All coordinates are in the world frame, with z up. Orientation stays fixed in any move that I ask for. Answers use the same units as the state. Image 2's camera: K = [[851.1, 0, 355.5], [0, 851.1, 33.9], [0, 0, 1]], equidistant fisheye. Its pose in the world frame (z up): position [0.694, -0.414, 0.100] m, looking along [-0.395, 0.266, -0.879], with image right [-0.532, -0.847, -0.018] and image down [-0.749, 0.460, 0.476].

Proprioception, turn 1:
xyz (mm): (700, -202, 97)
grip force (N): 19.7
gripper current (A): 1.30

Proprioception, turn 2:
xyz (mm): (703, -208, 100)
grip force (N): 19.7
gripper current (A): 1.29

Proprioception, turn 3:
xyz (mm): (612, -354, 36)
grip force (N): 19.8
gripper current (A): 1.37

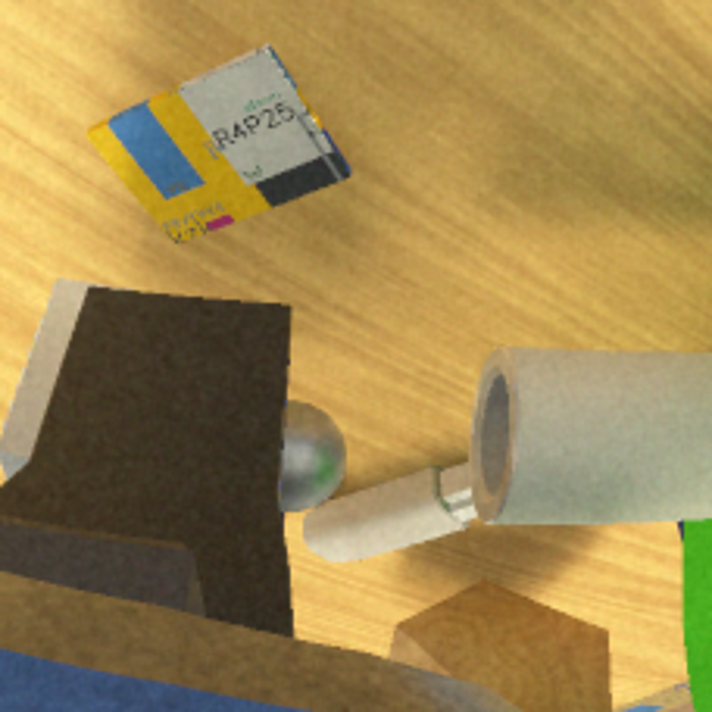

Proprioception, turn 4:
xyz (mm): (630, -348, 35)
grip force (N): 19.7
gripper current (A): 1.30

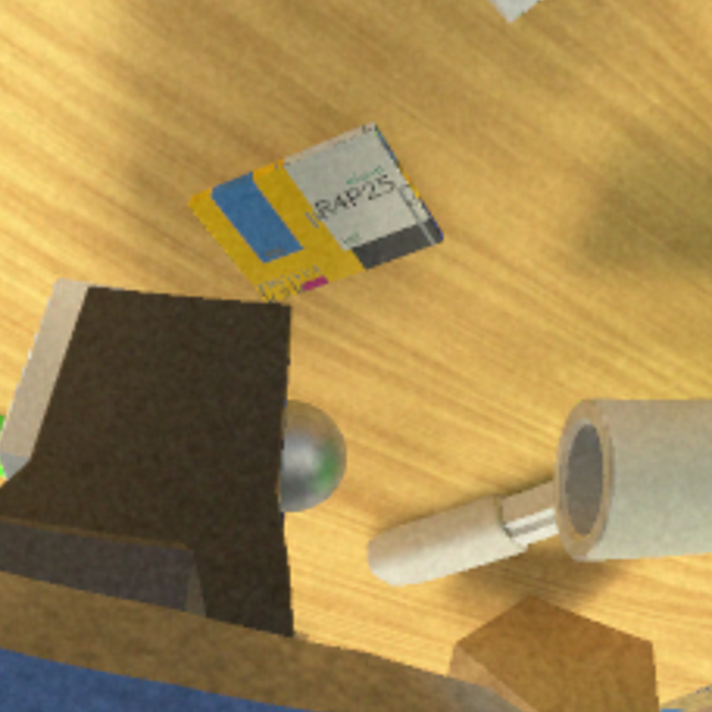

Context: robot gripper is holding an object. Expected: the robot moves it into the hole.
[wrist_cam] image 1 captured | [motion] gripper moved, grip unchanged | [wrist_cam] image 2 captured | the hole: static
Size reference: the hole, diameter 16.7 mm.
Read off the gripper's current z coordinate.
35
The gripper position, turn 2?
(703, -208, 100)
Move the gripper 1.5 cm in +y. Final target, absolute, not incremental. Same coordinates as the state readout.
(630, -333, 35)
